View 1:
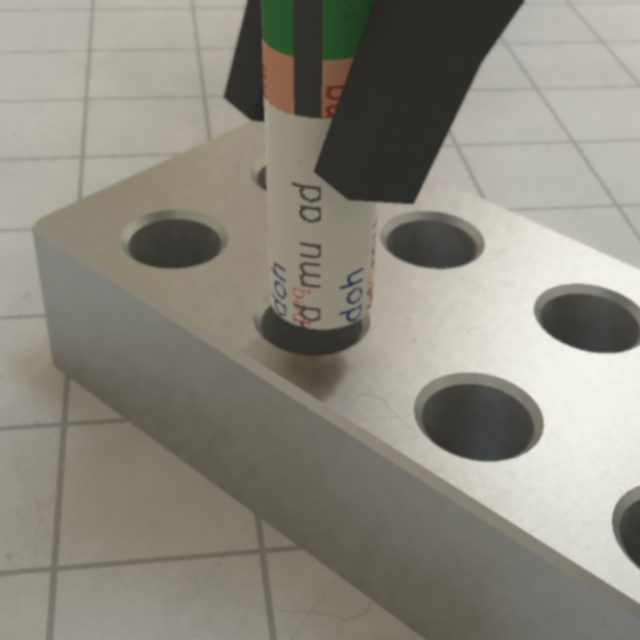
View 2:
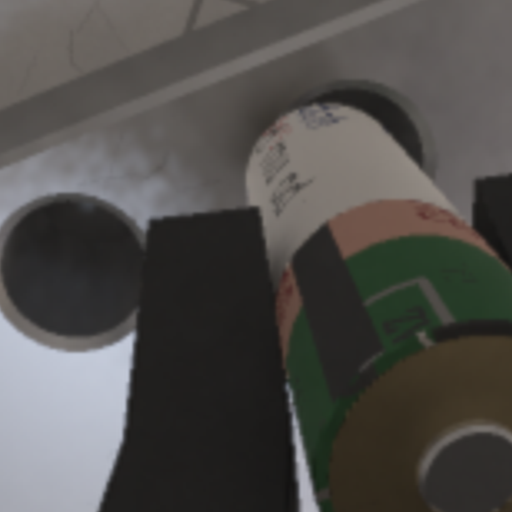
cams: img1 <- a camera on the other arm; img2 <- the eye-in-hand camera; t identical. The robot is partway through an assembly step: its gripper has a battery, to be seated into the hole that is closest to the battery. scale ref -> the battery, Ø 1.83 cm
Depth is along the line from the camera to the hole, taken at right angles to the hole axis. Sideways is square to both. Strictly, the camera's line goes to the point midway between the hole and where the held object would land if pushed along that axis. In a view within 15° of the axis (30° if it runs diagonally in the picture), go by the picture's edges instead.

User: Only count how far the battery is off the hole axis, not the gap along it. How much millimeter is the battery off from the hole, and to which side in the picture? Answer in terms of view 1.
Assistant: 1.6 mm to the right

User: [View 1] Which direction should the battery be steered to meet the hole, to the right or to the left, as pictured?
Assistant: It should be steered to the left.

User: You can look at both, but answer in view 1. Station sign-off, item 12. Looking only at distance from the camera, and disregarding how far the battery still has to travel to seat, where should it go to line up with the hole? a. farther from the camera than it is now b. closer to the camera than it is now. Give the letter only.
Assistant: a

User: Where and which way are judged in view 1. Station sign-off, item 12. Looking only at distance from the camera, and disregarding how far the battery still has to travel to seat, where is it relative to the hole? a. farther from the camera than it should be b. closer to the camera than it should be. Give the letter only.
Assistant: b

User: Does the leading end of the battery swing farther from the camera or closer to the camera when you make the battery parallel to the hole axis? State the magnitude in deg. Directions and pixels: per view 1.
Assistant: 0°

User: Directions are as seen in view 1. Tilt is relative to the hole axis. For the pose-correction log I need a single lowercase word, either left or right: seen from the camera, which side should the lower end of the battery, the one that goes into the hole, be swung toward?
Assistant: left

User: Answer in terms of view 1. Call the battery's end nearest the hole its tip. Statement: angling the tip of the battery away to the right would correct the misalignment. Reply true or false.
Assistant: false
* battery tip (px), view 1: [321, 298]
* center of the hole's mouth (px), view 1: [311, 317]
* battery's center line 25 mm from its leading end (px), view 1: [322, 175]
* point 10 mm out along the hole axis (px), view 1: [314, 273]
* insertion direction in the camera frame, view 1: [-0.04, 0.78, 0.62]
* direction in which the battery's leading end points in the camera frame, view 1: [-0.01, 0.78, 0.63]
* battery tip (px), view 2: [324, 181]
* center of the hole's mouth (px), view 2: [350, 166]
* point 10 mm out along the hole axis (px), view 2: [363, 190]
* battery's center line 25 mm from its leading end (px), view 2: [359, 249]
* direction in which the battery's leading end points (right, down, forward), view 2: [-0.07, -0.17, 0.98]
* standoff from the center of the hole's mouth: 7.4 mm
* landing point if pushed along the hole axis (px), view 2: [317, 163]
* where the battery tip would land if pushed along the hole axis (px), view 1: [319, 331]

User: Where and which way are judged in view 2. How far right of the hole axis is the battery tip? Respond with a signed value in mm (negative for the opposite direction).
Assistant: -3.6
